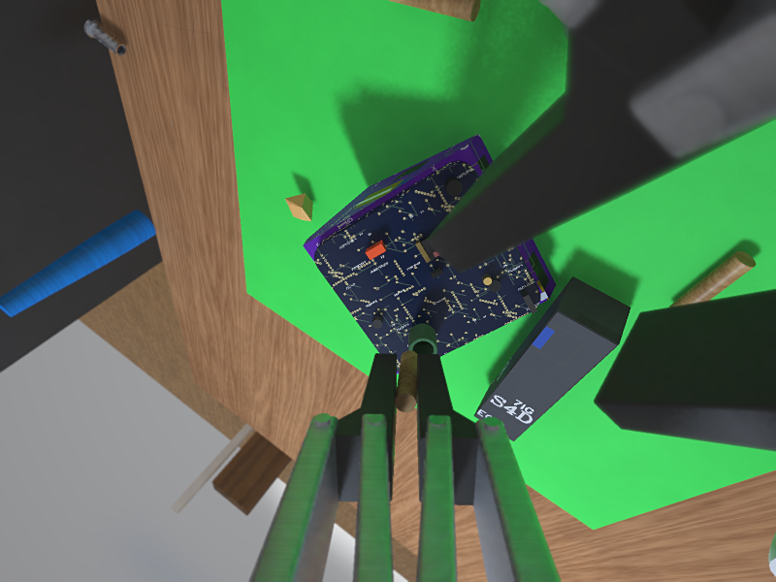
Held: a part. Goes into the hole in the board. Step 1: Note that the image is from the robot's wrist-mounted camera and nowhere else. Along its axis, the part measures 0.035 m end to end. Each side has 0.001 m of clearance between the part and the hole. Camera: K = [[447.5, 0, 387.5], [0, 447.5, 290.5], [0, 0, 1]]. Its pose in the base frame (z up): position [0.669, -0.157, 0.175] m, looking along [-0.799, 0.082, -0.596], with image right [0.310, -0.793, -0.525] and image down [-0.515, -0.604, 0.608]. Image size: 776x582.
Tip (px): [409, 358]
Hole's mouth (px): [423, 350]
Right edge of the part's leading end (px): [418, 358]
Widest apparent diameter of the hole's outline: 21 px
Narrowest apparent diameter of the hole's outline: 18 px
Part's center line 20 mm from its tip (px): [407, 381]
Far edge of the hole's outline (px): [423, 359]
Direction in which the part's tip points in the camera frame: [0.09, -0.30, 0.95]
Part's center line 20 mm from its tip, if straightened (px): [410, 387]
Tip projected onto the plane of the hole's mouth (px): [409, 345]
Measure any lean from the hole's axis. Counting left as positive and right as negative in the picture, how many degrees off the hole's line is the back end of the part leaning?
3°
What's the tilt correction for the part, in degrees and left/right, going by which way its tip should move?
3° left
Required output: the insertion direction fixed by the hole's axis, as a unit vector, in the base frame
[-0.50, 0.29, -0.81]
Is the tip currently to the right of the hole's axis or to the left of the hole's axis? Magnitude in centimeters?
Left, 0.60 cm
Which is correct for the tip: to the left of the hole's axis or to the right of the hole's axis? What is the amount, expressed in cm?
Left, 0.60 cm
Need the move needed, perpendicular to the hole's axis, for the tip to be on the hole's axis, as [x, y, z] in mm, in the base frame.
[0.0, -6.2, -2.3]
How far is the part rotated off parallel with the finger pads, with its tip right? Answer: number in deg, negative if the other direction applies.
3
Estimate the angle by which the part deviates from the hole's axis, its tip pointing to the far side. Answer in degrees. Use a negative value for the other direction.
7
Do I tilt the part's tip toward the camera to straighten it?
Yes.
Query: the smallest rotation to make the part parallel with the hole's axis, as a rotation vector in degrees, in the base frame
[5, -4, -4]
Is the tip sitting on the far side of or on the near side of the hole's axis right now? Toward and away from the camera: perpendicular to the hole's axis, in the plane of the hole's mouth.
Near side
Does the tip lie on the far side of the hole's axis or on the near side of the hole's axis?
Near side
